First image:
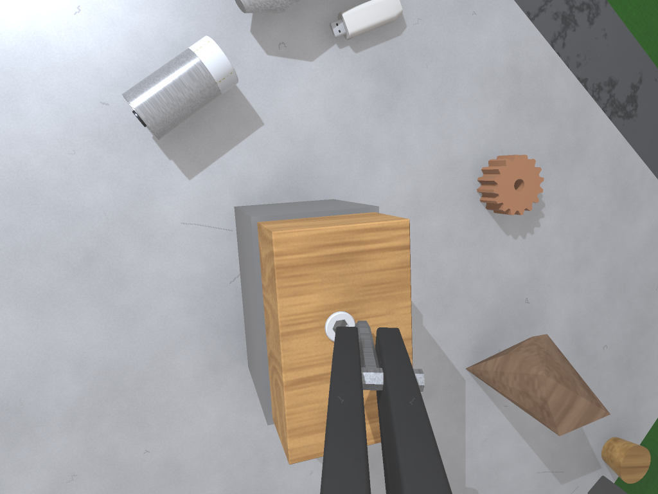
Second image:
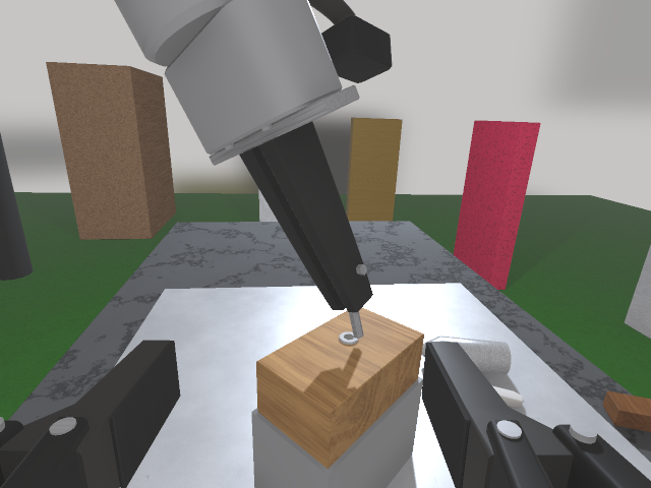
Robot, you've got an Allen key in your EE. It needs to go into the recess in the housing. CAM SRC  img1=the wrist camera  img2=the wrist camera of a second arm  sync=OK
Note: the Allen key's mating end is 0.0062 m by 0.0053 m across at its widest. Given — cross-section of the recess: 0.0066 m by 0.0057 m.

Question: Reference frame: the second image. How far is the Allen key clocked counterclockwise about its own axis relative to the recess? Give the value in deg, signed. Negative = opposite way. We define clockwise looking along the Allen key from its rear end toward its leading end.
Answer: -4
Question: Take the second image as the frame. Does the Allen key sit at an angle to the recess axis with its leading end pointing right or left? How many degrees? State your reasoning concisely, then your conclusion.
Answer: Leading end at (358, 336)
10 mm back along its center line: (355, 320)
If it were straight, that would be at (360, 321)
The difference has a component of 4.4 px left
At about 1.72 px/mm, that's 4.4 / 1.72 = 2.6 mm
Its rear end leans asin(2.6 / 10) = 15° that way, so its leading end points right
=> right, 15°
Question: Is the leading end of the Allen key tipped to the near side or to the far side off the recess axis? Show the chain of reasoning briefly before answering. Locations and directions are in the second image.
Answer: If it were straight, the Allen key would be seen about 57° from end-on
It's seen about 68° from end-on
Its rear end leans 68 - 57 = 11° to the far side, so its leading end points to the near side
=> near side
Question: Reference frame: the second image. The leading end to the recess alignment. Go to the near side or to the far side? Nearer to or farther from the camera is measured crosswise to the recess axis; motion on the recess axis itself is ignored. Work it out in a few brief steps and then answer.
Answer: The second image: leading end at (358, 336), recess at (348, 336)
The first image: leading end at (362, 327), recess at (341, 327)
Let g be the gap along the axis, d the offset away from the second image's camera, and s the offset to the right in the second image
s ≈ 6.0 mm
In the second image it looks 0.6 mm out along the axis: 0.84 g + 0.54 d - 0.01 s = 0.6
In the first image it looks 5.5 mm out along the axis: 0.45 g - 0.89 d + 0.08 s = 5.5
Solving: g = 3.3 mm, d = -4.0 mm
=> far side
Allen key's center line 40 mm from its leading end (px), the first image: (370, 376)
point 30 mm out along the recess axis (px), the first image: (372, 358)
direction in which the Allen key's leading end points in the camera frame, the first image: [0.02, -0.18, 0.98]
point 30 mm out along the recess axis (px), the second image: (351, 292)
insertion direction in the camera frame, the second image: [-0.03, 0.94, 0.33]
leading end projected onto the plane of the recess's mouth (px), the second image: (358, 341)
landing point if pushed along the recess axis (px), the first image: (358, 324)
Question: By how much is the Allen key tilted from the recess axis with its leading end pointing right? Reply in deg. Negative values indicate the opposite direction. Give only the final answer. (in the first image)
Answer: 18
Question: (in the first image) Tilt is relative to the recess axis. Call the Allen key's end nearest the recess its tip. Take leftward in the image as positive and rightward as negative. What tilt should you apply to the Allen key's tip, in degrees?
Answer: 18°
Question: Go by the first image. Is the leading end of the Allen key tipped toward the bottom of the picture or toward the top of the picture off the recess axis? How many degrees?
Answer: up, 1°
